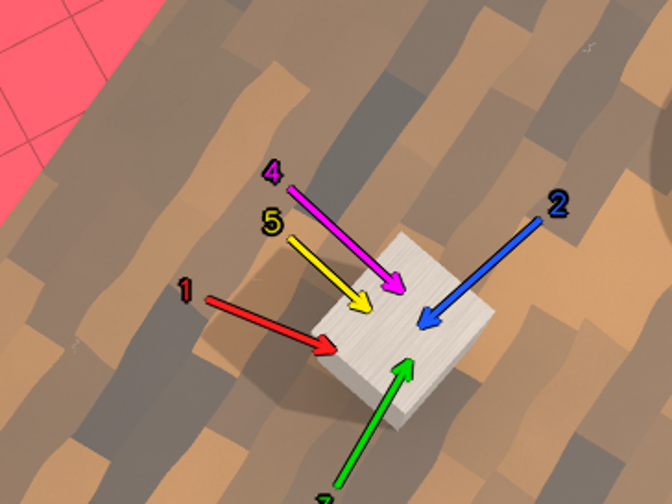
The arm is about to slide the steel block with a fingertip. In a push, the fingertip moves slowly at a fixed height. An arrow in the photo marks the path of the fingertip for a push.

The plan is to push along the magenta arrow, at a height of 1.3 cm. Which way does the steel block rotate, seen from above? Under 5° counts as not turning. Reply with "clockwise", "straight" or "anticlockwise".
clockwise
